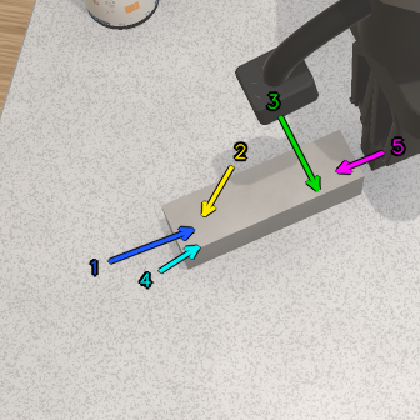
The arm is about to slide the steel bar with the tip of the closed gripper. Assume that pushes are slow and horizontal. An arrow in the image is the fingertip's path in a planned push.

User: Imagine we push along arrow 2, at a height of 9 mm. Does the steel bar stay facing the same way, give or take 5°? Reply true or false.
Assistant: false

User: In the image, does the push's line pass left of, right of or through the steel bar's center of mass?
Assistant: Left of it

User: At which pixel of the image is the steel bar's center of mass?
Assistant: [264, 199]

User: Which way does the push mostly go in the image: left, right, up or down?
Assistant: down

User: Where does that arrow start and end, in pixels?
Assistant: From [231, 167] to [204, 214]
